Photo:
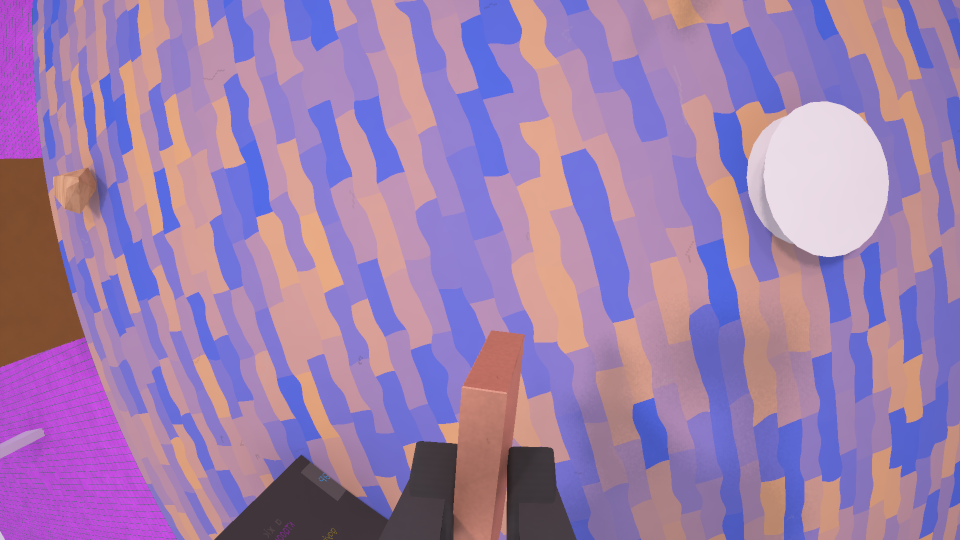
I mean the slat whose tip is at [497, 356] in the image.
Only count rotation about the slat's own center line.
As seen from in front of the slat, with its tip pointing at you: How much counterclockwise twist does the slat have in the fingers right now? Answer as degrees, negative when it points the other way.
-8

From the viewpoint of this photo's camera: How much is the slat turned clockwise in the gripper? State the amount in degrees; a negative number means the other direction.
8

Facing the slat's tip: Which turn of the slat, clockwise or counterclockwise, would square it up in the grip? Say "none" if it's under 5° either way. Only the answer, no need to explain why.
counterclockwise
